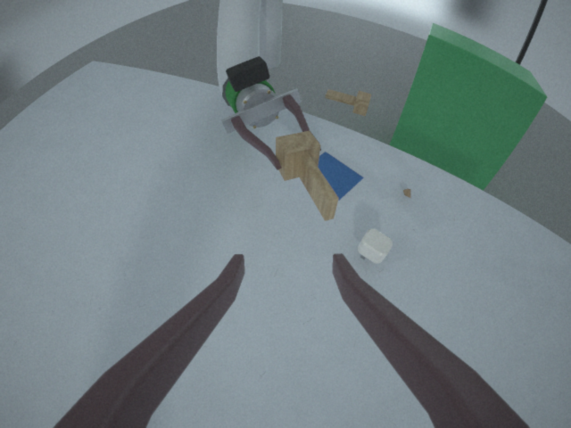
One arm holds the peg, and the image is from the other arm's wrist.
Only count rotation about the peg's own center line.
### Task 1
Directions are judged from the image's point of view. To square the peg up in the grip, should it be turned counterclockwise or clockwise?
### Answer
Counterclockwise

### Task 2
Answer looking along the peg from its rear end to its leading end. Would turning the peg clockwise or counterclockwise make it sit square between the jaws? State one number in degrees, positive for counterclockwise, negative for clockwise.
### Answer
-13.8

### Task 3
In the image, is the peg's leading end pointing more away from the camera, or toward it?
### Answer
Toward

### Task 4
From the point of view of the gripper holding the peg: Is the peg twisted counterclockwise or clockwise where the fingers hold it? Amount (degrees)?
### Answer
Counterclockwise, 13.8°

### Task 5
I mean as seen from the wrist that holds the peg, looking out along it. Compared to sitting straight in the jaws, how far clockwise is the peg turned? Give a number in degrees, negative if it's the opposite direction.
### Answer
-13.8
